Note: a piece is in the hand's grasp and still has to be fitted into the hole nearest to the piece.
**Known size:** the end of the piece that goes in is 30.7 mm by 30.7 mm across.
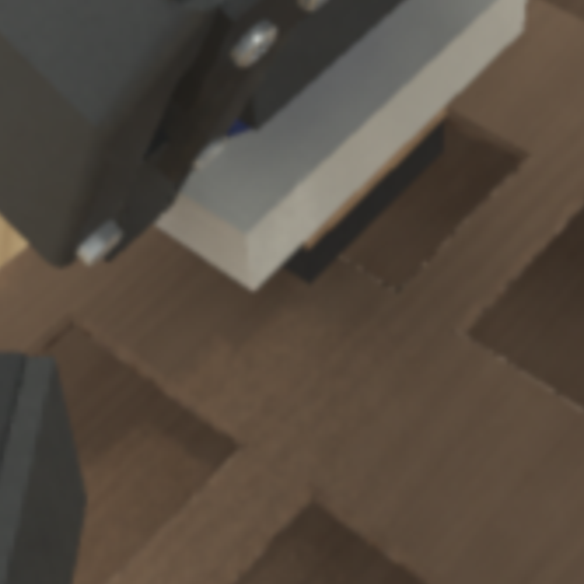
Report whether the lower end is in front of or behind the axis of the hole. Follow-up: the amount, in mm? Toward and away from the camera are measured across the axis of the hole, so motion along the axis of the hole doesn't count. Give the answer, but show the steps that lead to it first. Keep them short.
Lower end at (300, 198), hole at (377, 168)
Gap along the axis ≈ 3.2 mm
Pushed straight in, it lands at (301, 212)
Its miss has a component of 42.7 px toward the viewer
Scale that way ≈ 4.86 px/mm
Offset = 42.7 / 4.86 = 8.8 mm
So: 8.8 mm in front
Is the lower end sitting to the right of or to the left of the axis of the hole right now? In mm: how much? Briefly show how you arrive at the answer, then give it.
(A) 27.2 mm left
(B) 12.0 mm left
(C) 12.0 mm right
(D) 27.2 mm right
Lower end at (300, 198), hole at (377, 168)
Gap along the axis ≈ 3.2 mm
Pushed straight in, it lands at (301, 212)
Its miss has a component of 77.6 px to the left
Scale that way ≈ 6.44 px/mm
Offset = 77.6 / 6.44 = 12.0 mm
So: B
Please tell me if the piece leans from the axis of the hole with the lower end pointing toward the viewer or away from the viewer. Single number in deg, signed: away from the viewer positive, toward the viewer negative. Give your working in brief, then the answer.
If it were straight, the piece would be seen about 41° from end-on
It's seen about 40° from end-on
Its tail end leans 41 - 40 = 1° toward the viewer, so its lower end points away from the viewer
So: 1
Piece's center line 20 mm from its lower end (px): (292, 108)
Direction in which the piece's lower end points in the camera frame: [0.01, 0.63, 0.78]
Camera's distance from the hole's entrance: 22.2 cm
